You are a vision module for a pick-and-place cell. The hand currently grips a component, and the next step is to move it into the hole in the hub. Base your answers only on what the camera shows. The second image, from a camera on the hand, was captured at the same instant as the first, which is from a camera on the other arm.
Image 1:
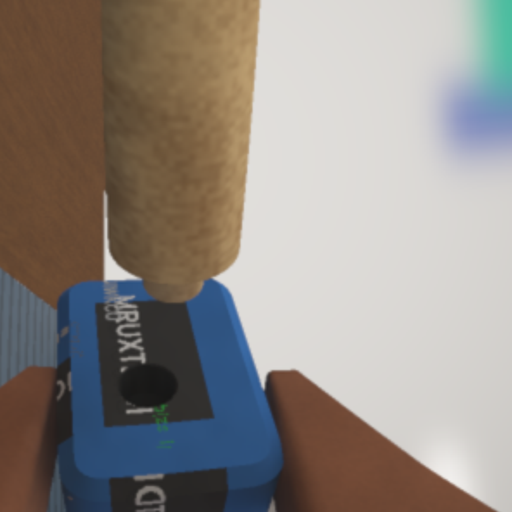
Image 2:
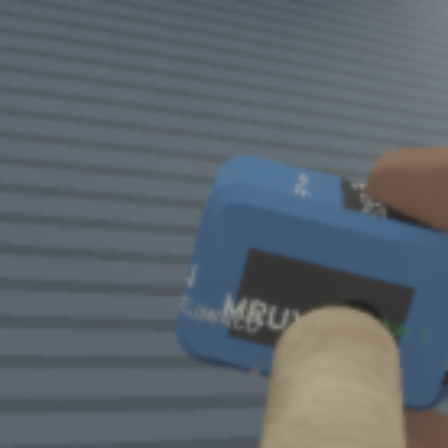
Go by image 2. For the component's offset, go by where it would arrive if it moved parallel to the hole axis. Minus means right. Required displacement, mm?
-2.3 mm
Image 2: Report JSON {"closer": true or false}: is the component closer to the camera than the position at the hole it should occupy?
{"closer": true}
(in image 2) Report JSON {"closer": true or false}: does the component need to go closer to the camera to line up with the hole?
{"closer": false}
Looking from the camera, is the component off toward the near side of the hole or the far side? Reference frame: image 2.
Near side
